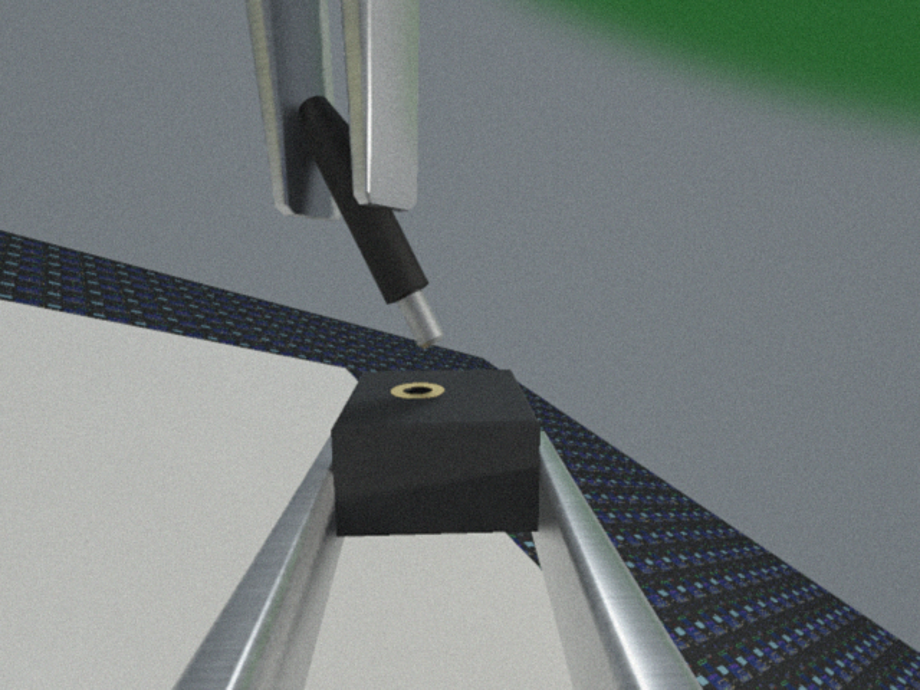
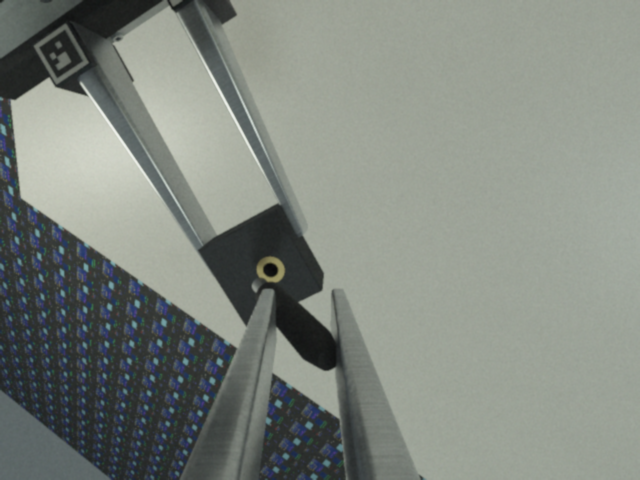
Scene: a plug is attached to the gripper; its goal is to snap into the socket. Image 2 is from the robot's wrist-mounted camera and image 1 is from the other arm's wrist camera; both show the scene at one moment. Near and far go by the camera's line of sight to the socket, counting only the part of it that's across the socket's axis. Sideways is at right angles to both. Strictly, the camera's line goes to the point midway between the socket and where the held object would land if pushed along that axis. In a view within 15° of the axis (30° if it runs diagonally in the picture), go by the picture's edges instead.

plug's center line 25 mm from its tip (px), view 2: [285, 311]
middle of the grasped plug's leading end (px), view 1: [433, 344]
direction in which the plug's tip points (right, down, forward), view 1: [0.45, 0.89, -0.03]
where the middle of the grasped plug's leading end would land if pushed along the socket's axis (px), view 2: [264, 275]

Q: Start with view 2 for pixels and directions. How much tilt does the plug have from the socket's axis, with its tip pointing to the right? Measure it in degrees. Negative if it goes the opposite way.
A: -24.8
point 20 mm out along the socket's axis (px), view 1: [415, 288]

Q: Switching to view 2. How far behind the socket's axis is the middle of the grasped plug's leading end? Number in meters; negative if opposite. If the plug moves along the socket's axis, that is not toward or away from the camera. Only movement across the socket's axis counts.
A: +0.0030

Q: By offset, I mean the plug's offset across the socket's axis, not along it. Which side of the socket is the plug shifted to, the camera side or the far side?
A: The far side, 3.0 mm.
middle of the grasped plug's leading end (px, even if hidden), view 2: [259, 284]
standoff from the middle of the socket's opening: 0.0091 m
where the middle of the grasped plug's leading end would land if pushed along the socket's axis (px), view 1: [434, 389]
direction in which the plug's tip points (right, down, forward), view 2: [-0.44, -0.21, 0.87]

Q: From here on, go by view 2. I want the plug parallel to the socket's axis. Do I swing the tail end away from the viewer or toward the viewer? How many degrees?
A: 15.5° away
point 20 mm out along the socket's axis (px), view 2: [259, 291]
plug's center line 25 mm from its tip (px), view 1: [375, 229]
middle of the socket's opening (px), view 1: [417, 390]
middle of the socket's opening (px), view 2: [270, 269]

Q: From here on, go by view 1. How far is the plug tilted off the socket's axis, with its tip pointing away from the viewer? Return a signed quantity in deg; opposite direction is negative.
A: -14.6

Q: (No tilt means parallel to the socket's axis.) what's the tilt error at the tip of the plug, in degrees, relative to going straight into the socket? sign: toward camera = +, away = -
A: +14.6°
